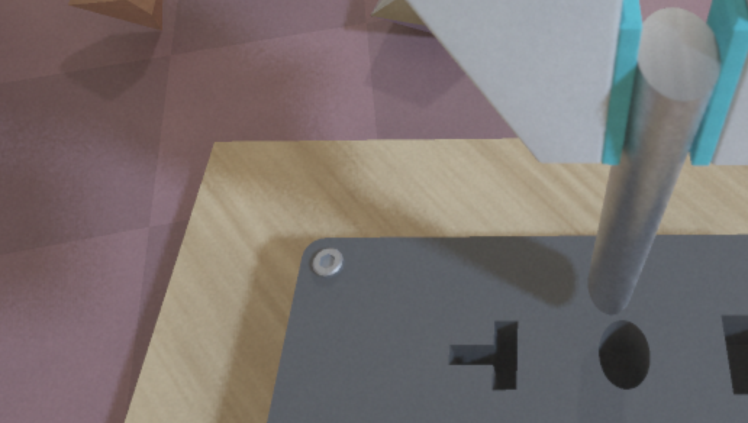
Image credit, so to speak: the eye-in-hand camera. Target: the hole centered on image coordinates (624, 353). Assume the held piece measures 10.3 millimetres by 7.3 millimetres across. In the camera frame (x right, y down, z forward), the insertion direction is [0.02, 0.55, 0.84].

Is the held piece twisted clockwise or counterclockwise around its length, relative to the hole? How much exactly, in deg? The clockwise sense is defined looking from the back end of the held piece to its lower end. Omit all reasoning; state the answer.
Clockwise, 1°
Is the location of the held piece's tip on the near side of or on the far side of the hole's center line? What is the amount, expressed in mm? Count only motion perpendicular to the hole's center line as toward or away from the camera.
Far side, 7 mm
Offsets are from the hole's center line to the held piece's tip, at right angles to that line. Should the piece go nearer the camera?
Yes
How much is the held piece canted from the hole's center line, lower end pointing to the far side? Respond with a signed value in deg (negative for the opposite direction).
+2
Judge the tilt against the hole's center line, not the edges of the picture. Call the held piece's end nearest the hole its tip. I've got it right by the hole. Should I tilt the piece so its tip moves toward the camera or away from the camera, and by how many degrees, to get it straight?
Tip toward the camera, 2°
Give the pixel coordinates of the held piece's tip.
(609, 284)
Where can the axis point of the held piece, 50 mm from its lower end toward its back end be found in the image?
(658, 117)
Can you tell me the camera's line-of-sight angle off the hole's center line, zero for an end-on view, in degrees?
17°
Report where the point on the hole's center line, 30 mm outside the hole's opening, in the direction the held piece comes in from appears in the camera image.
(644, 288)
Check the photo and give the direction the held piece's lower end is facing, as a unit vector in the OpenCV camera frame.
[0.00, 0.51, 0.86]
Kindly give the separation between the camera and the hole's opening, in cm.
11.9 cm
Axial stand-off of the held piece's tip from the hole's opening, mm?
10 mm
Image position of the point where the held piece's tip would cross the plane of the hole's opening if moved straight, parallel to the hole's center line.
(605, 304)
